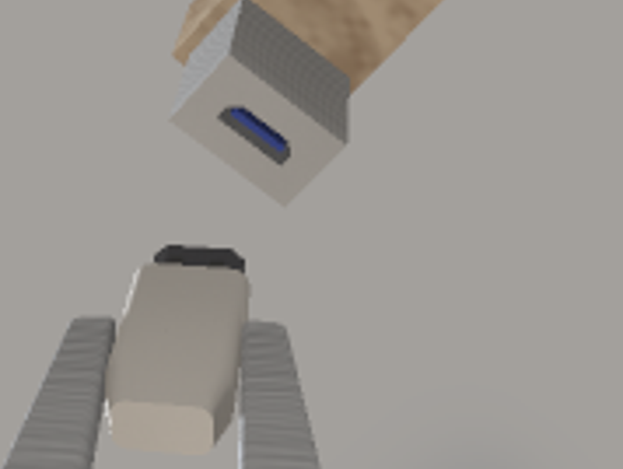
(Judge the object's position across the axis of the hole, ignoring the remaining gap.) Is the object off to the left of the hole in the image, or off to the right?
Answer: It's off to the left.
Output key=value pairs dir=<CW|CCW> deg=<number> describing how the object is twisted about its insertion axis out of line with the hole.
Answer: dir=CCW deg=38
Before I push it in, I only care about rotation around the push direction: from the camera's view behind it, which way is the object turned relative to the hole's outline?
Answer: Counterclockwise
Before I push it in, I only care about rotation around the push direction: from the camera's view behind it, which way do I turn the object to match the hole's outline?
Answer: Clockwise
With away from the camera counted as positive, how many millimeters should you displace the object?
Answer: -9 mm
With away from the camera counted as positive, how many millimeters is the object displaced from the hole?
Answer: 9 mm
